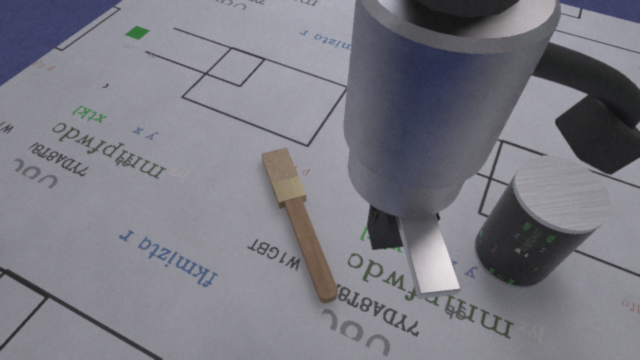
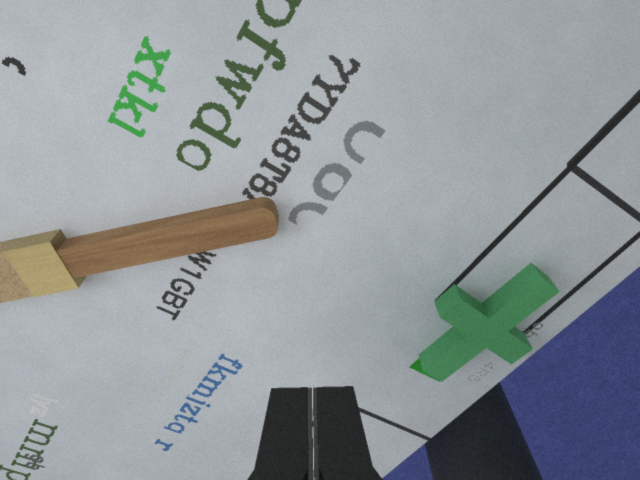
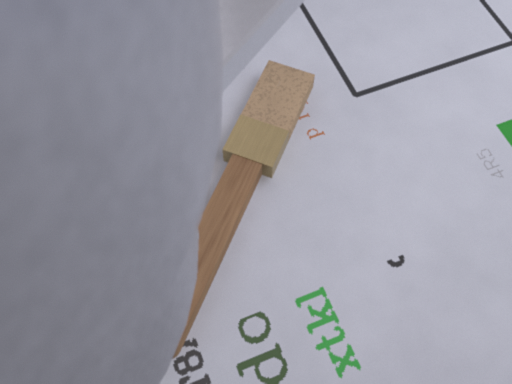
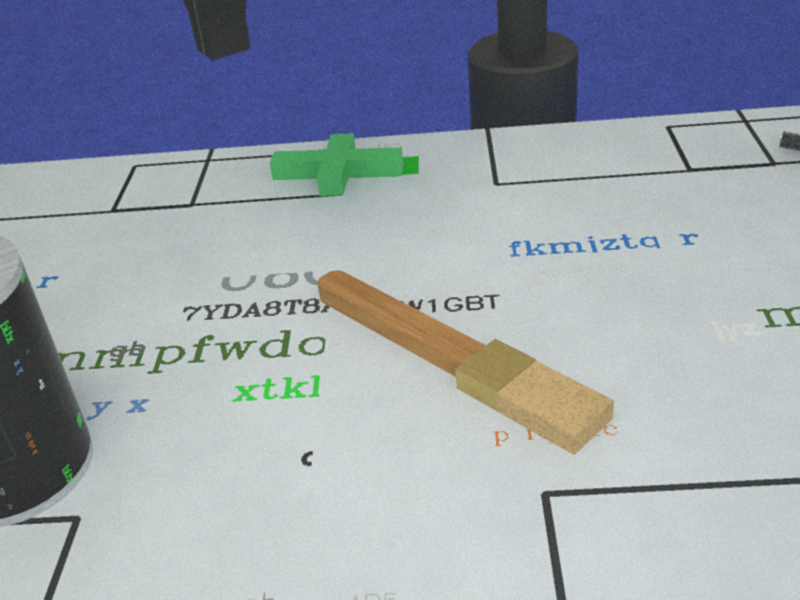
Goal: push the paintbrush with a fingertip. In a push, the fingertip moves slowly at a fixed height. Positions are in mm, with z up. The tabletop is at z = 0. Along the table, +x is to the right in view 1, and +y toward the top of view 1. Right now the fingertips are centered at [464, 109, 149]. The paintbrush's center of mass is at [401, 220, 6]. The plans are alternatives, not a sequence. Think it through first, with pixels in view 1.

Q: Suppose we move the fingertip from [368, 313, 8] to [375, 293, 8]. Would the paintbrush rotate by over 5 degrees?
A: Center of mass: [295, 209]
Path: [270, 142] to [275, 155]
The line of the push goes through the center of mass.
That leaves almost no lever to turn it.
Answer: No

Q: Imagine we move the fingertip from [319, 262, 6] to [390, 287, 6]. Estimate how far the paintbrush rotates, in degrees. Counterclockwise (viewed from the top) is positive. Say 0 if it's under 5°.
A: Center of mass: [295, 209]
Path: [222, 176] to [288, 160]
Looking along the push, its line passes 67 mm left of the center of mass.
Pushing on the left turns it clockwise.
Answer: -20

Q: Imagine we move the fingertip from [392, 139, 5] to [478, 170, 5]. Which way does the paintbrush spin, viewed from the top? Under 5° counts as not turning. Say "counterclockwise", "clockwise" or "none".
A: Center of mass: [295, 209]
Path: [283, 282] to [372, 254]
Looking along the push, its line passes 73 mm right of the center of mass.
Pushing on the right turns it counterclockwise.
Answer: counterclockwise

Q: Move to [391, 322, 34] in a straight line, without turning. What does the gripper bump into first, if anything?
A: Path of the gripper's tip: [384, 236] to [289, 120]
Height above the table: 149 mm to 34 mm
Nothing is in the way.
Answer: Nothing

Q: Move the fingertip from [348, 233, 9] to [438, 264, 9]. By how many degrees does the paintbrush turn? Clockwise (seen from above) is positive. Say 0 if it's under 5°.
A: Center of mass: [295, 209]
Path: [246, 197] to [330, 175]
Looking along the push, its line passes 29 mm left of the center of mass.
Pushing on the left turns it clockwise.
Answer: 41

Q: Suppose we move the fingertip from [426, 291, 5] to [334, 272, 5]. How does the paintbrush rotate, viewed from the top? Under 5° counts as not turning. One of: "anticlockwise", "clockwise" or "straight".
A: Center of mass: [295, 209]
Path: [319, 158] to [238, 170]
Looking along the push, its line passes 64 mm right of the center of mass.
Pushing on the right turns it counterclockwise.
Answer: anticlockwise

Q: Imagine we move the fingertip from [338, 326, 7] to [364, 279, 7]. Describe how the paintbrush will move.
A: Center of mass: [295, 209]
Path: [246, 133] to [264, 164]
Looking along the push, its line passes 4 mm right of the center of mass.
That leaves almost no lever to turn it.
Answer: It slides along with almost no turn.

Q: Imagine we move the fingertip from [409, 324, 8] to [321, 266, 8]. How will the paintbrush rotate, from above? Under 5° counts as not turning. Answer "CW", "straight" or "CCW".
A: Center of mass: [295, 209]
Path: [305, 135] to [224, 172]
Looking along the push, its line passes 82 mm right of the center of mass.
Pushing on the right turns it counterclockwise.
Answer: CCW
